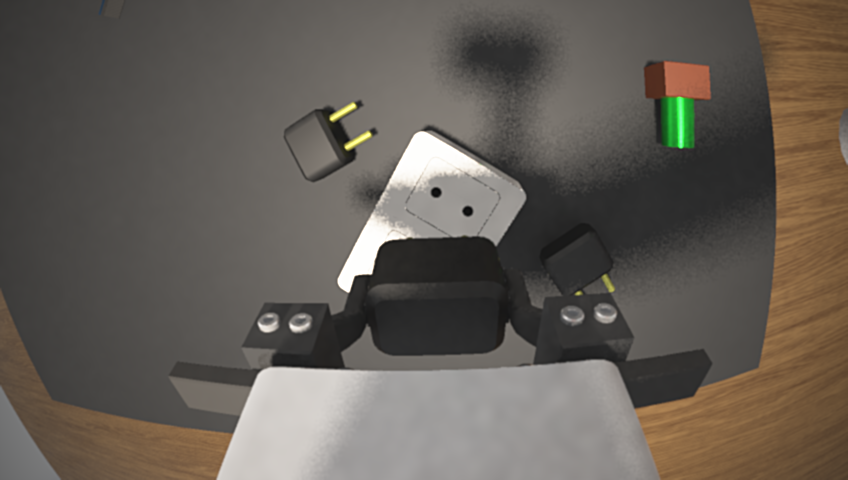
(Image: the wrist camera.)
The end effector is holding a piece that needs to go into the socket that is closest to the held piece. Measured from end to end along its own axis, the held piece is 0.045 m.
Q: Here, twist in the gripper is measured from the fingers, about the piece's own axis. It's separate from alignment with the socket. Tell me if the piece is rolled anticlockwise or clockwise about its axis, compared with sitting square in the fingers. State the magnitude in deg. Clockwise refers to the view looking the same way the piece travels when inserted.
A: 0.0°

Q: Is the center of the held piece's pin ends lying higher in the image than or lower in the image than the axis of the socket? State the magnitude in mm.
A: 0 mm

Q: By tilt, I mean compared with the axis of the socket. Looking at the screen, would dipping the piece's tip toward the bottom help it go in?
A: Yes

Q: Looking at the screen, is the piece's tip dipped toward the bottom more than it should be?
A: No

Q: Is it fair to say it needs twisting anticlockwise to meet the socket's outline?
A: No

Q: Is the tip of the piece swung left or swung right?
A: It's swung left.

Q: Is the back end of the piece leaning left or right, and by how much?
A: Right, 6.6°

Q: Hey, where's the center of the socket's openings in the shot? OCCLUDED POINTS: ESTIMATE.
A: [452, 201]

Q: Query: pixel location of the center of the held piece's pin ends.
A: [437, 240]

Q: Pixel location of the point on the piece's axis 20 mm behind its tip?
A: [437, 273]

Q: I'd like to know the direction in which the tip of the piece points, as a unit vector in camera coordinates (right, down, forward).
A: [0.03, -0.50, 0.87]

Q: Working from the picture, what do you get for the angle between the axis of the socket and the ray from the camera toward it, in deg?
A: 12.1

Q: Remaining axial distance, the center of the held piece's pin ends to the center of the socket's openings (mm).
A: Can't tell exactly when looking along the axis: roughly 65 to 86 mm. A side view would help.

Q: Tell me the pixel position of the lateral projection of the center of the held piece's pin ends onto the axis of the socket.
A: [437, 239]

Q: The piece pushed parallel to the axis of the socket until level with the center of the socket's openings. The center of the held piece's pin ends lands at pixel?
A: [452, 202]

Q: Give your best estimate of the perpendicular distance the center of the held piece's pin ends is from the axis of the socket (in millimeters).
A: 0
